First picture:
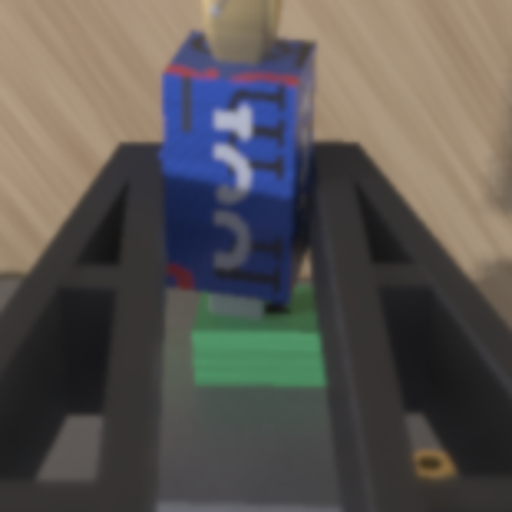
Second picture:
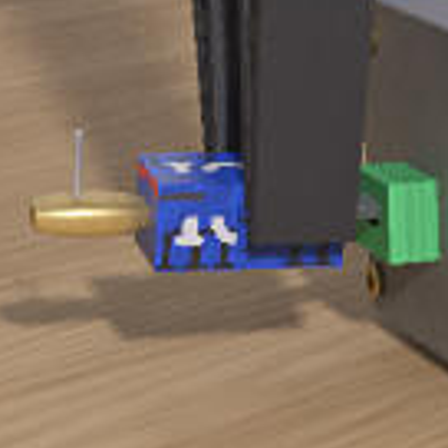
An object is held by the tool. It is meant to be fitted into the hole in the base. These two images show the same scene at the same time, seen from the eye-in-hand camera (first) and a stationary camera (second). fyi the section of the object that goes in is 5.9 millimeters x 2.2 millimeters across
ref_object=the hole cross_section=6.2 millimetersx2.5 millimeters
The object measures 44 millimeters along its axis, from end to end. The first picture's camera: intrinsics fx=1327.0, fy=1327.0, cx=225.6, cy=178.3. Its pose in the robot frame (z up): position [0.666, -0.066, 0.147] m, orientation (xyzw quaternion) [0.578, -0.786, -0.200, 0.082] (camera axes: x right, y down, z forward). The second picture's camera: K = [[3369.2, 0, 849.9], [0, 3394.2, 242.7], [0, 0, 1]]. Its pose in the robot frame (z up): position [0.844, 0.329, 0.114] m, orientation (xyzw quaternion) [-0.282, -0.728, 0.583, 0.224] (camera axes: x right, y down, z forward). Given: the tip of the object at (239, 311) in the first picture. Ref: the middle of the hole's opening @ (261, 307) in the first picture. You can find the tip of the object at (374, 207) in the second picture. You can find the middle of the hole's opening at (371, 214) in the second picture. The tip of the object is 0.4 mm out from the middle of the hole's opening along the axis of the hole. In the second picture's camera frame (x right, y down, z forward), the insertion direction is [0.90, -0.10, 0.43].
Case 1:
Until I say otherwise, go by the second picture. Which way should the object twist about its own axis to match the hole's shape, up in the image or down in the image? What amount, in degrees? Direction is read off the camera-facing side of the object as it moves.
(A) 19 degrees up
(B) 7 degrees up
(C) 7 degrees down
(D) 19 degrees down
B
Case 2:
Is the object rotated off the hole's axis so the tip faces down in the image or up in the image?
down
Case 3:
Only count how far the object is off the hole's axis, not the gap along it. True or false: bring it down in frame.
True
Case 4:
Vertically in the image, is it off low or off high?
High
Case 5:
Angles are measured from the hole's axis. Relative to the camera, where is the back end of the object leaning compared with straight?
Away from the camera
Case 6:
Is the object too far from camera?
No
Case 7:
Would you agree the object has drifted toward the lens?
Yes
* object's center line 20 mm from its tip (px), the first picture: (240, 146)
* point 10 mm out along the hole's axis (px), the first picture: (258, 225)
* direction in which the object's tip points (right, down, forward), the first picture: [0.00, 0.88, 0.47]
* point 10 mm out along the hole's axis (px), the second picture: (298, 222)
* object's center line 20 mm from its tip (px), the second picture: (222, 210)
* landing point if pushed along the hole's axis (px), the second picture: (377, 206)
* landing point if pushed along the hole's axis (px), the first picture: (239, 314)
